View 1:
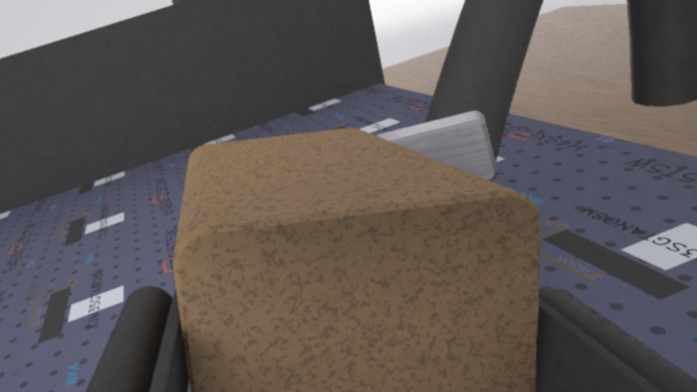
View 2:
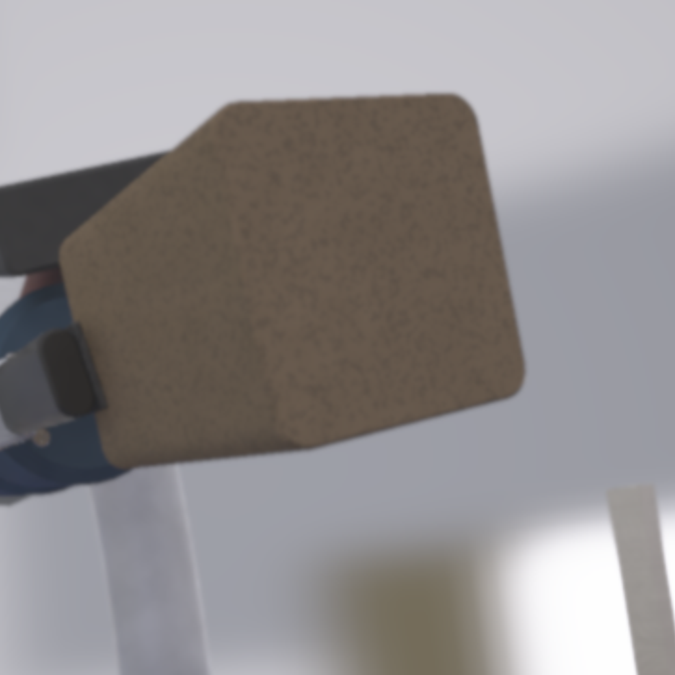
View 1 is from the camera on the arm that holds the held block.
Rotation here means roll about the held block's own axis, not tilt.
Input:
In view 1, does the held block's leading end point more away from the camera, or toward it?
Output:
away
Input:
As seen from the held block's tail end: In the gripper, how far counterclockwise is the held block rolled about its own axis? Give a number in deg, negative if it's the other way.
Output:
6
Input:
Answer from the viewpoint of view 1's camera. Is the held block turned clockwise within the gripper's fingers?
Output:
no
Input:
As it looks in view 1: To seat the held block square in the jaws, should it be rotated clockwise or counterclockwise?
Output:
clockwise
